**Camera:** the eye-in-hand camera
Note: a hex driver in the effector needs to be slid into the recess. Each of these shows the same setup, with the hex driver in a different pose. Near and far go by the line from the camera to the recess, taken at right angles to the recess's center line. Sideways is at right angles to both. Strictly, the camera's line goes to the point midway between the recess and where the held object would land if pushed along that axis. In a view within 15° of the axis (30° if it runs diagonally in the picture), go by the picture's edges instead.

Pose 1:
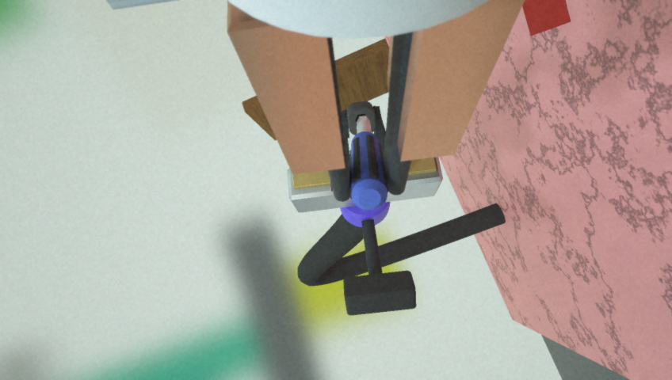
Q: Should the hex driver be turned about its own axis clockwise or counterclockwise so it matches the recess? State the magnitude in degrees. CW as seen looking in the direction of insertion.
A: 0 degrees

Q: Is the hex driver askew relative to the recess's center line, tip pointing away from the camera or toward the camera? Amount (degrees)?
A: 0 degrees

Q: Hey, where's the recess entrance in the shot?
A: (361,119)

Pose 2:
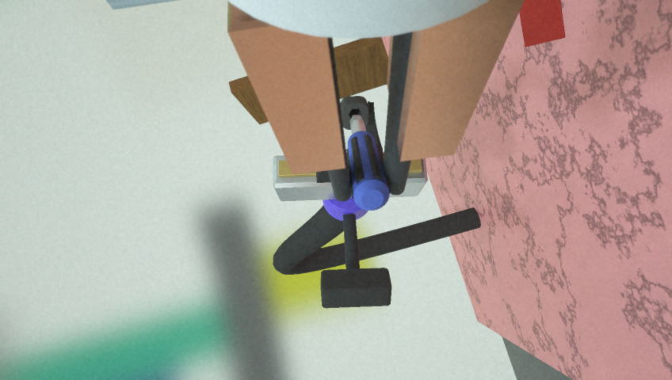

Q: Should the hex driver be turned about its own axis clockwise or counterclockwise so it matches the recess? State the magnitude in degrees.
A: 0 degrees

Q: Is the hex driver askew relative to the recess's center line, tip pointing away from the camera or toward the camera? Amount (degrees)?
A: 0 degrees

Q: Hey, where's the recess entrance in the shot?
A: (355,114)

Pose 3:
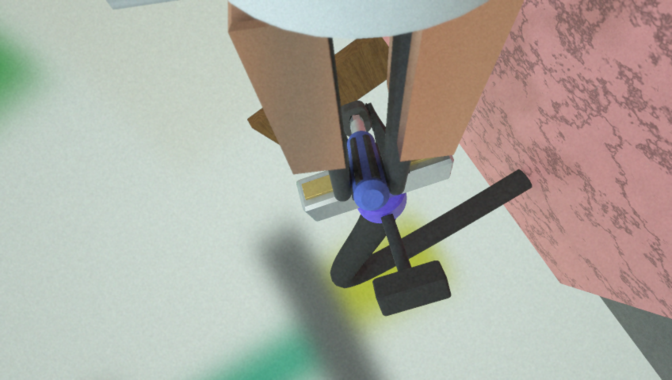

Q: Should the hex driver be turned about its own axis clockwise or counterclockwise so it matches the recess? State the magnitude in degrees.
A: counterclockwise, 12 degrees

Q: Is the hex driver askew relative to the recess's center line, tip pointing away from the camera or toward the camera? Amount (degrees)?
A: toward, 1 degree

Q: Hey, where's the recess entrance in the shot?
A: (355,120)

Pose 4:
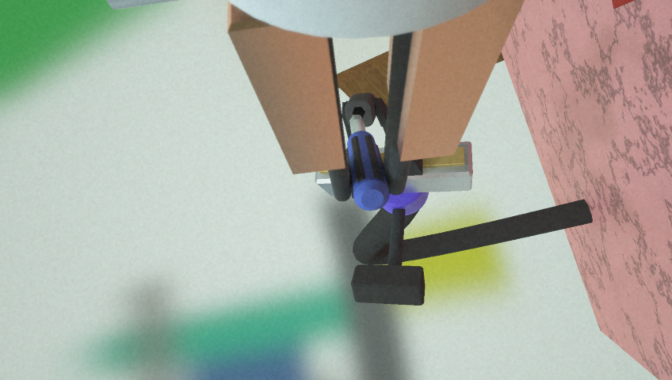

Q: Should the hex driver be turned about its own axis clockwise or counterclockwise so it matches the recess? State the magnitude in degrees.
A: counterclockwise, 12 degrees

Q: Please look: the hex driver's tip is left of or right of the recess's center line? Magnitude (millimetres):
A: right, 0.9 mm

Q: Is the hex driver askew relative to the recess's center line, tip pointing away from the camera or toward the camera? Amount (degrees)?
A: away, 9 degrees

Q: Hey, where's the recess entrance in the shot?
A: (358,112)

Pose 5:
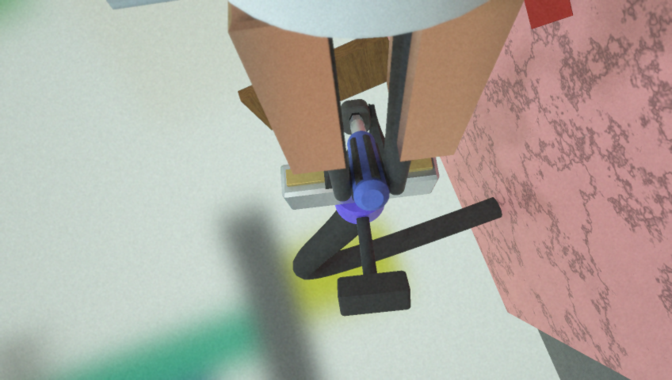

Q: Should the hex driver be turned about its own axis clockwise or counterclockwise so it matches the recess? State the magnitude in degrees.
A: 0 degrees

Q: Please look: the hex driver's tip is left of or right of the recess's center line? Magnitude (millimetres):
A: 0.0 mm

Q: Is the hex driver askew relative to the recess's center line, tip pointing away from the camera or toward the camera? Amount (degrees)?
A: 0 degrees

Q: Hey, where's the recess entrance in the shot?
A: (355,118)

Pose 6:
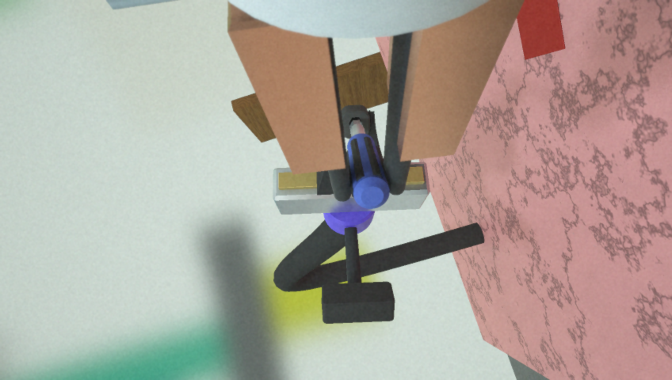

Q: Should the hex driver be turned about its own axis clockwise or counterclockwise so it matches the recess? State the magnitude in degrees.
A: 0 degrees

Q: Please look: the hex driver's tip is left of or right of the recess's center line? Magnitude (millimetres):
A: 0.0 mm

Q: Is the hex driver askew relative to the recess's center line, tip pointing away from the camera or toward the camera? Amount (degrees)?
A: 0 degrees

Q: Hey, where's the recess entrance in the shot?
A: (355,123)

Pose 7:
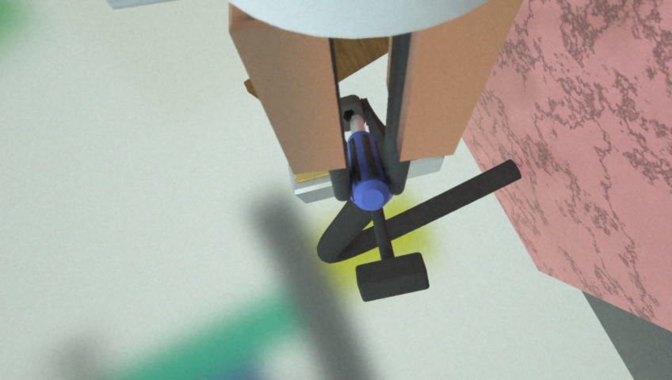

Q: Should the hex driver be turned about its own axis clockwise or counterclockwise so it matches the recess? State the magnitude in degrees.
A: counterclockwise, 1 degree

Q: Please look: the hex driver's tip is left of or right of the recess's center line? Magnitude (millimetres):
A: right, 3.5 mm

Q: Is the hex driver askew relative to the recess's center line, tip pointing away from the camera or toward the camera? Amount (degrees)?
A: away, 3 degrees

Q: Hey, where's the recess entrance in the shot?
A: (349,115)

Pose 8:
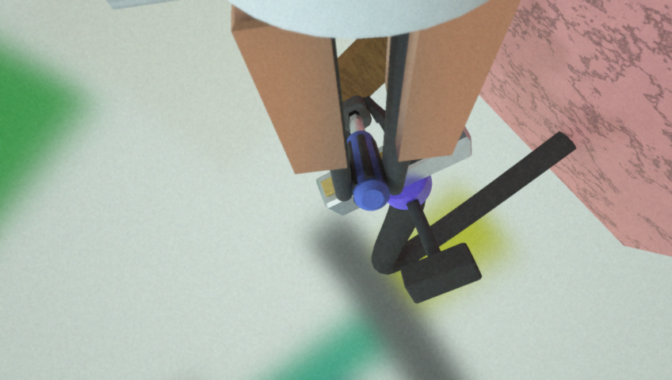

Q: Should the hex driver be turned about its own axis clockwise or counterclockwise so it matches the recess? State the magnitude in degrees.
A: 0 degrees

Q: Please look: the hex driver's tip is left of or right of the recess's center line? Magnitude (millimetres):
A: 0.0 mm

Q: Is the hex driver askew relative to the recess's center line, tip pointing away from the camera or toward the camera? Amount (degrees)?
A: 0 degrees

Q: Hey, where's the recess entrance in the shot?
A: (354,116)
